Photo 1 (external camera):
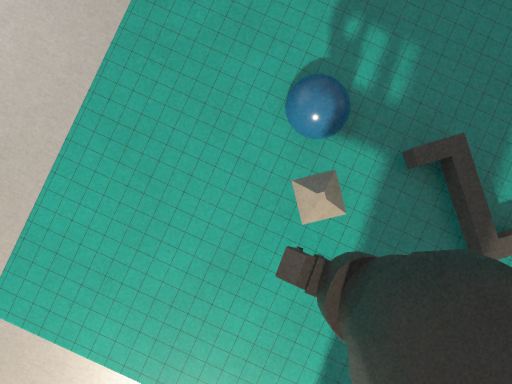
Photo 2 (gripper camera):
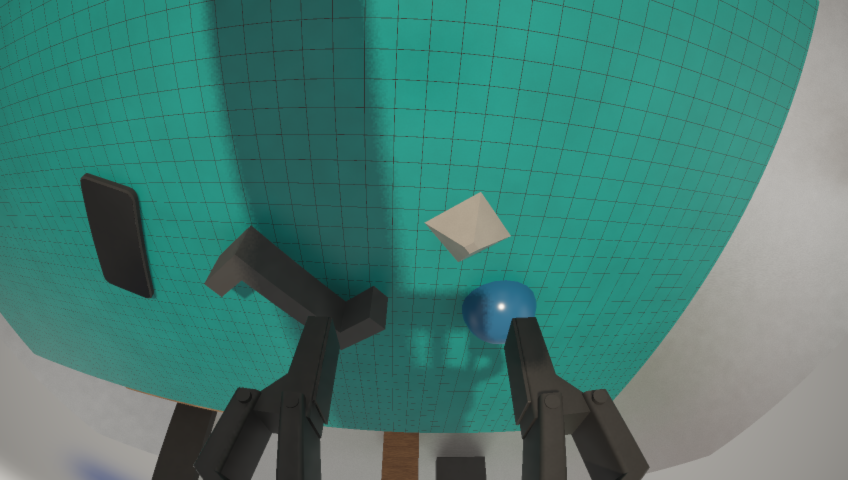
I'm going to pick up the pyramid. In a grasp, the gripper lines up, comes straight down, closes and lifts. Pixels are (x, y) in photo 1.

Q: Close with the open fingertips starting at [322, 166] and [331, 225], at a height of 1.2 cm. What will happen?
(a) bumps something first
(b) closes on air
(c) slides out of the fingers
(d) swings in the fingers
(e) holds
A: c
